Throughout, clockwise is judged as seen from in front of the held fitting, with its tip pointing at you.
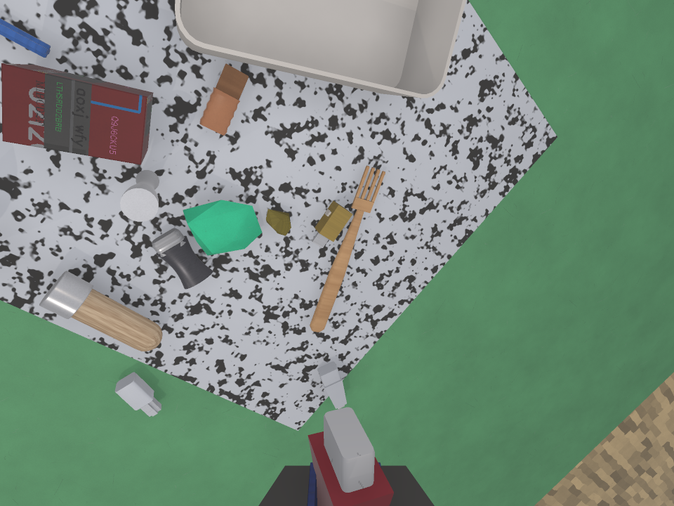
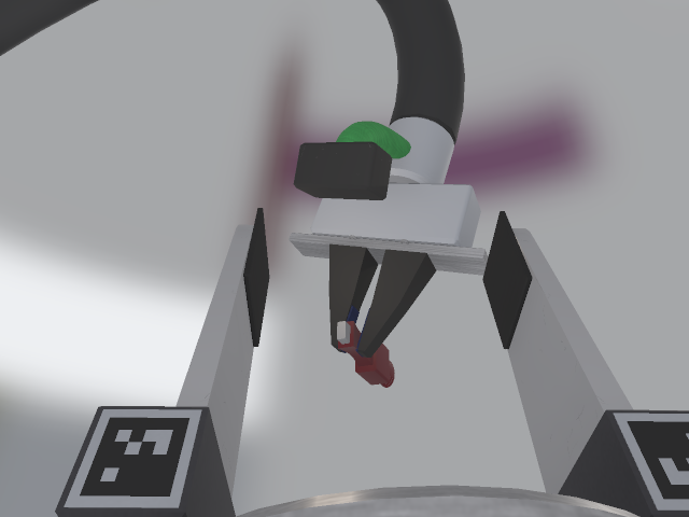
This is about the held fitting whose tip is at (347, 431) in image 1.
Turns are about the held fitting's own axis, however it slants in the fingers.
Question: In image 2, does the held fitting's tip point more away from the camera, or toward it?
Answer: toward
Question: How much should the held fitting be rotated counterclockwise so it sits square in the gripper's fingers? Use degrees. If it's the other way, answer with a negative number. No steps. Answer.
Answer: -18.8
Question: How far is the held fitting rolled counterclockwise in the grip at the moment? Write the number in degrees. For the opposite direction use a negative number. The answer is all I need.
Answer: +18.8
